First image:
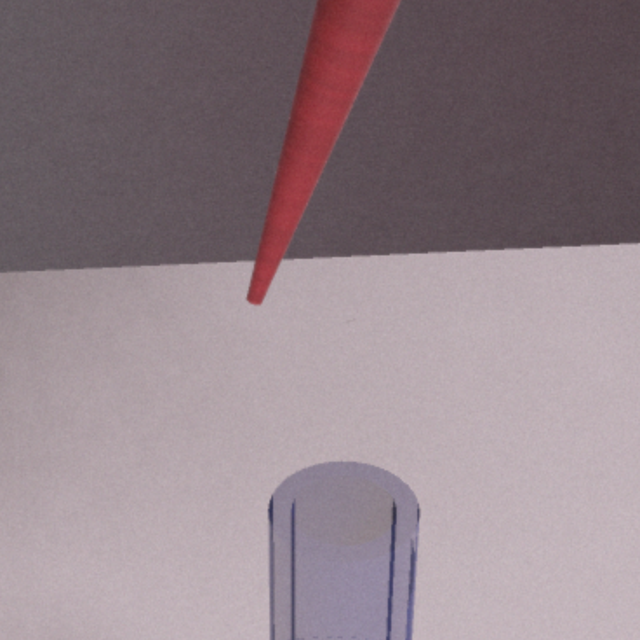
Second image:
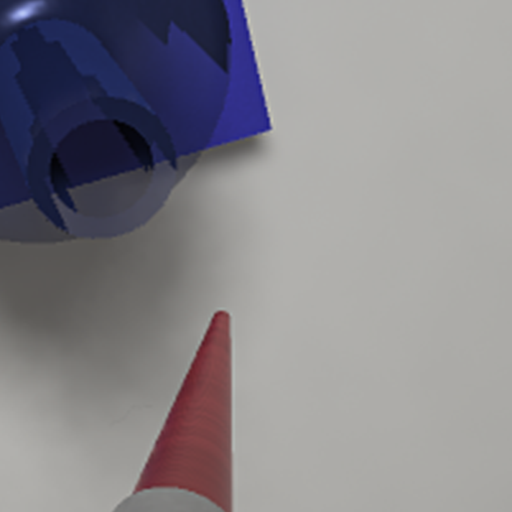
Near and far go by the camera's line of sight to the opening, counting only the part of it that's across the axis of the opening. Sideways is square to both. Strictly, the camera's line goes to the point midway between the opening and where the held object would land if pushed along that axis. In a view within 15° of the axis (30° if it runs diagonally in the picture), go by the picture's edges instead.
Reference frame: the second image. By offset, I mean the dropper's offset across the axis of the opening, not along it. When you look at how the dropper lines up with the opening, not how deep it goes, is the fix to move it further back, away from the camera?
No
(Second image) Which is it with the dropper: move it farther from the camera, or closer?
Move it closer to the camera, 10.6 mm.
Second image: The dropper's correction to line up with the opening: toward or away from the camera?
Toward
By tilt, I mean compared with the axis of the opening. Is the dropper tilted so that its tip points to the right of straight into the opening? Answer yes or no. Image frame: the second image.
yes
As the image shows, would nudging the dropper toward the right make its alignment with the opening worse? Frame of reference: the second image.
Yes
